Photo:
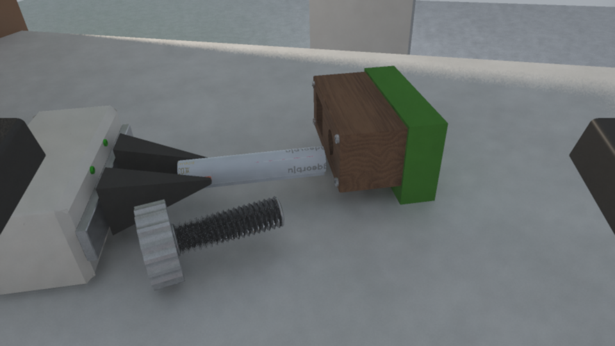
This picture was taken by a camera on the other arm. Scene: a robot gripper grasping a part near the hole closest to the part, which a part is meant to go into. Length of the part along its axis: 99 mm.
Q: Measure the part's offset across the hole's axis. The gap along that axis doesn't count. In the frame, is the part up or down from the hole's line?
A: It's down from the line in the frame.
